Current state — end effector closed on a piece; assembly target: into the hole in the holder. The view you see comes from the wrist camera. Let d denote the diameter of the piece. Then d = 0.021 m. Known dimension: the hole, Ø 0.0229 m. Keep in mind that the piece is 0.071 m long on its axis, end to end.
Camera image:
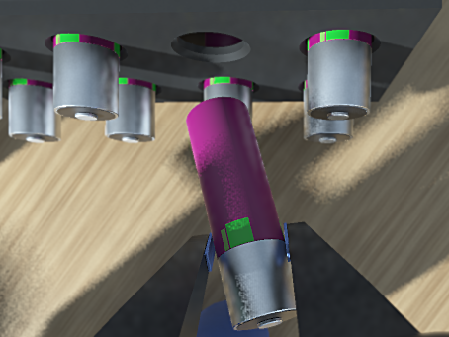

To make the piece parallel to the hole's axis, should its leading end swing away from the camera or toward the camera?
toward

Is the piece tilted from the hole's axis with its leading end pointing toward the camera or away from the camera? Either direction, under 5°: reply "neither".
away

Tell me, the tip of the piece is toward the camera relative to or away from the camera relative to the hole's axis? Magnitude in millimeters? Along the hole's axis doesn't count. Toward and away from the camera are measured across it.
4 mm toward

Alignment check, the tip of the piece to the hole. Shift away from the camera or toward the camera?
away

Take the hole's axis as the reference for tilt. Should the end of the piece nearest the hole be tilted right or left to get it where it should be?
right

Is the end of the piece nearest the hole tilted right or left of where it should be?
left

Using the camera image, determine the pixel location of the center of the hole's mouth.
(211, 48)

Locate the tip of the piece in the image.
(217, 116)

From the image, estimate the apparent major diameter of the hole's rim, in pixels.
68

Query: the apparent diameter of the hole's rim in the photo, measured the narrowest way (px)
26

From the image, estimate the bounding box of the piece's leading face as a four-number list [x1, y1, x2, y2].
[186, 95, 247, 134]

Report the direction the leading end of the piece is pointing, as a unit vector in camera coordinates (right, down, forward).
[-0.24, -0.91, 0.33]

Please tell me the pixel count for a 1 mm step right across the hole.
3.0

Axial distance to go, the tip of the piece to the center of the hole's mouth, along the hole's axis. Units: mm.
24 mm

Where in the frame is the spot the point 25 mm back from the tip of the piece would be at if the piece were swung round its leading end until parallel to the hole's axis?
(216, 191)

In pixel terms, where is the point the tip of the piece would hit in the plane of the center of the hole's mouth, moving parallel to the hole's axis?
(218, 44)
